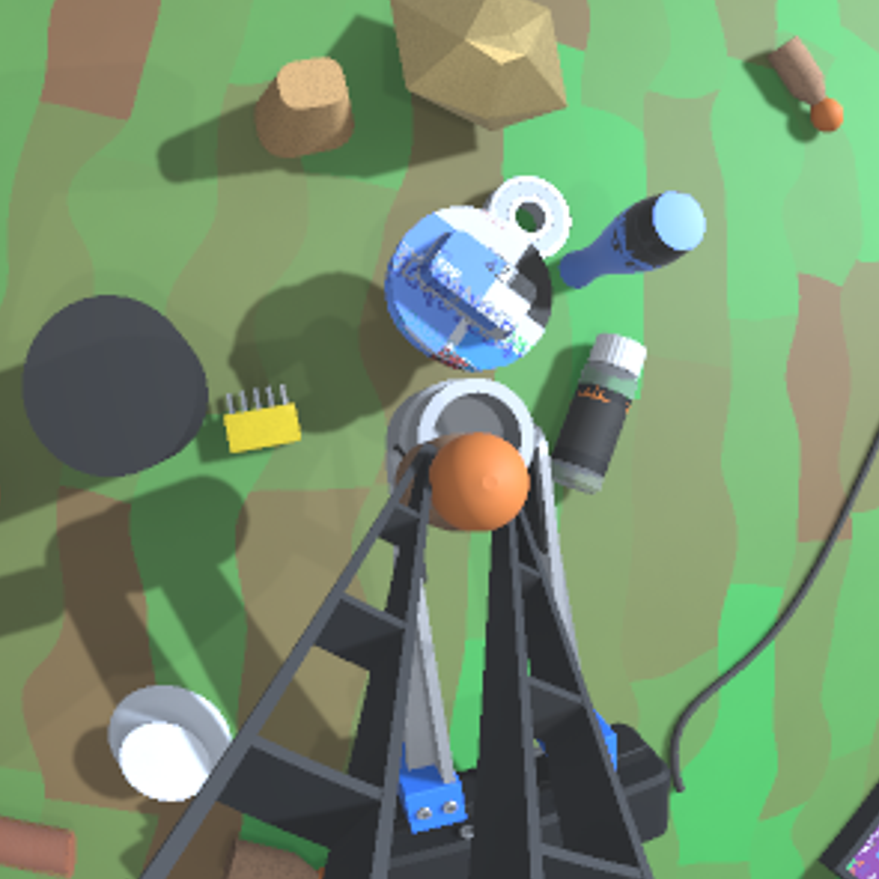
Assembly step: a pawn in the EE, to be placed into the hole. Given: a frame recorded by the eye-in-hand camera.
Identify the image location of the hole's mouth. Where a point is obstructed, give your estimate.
(477, 438)
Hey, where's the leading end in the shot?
(437, 482)
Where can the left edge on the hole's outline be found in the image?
(432, 438)
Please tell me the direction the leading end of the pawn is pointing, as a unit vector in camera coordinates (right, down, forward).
[-0.18, 0.27, 0.95]
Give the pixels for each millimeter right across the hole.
3.8
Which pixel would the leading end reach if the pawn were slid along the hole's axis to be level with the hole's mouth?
(434, 482)
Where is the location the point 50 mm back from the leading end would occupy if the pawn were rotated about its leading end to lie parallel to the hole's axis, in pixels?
(501, 489)
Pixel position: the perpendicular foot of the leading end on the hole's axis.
(481, 437)
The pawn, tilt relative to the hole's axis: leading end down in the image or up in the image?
down
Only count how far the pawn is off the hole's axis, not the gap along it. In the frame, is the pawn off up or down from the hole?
down
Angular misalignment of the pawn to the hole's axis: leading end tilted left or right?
right
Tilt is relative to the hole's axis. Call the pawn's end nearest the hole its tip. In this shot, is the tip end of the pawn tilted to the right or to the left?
It's tilted to the right.
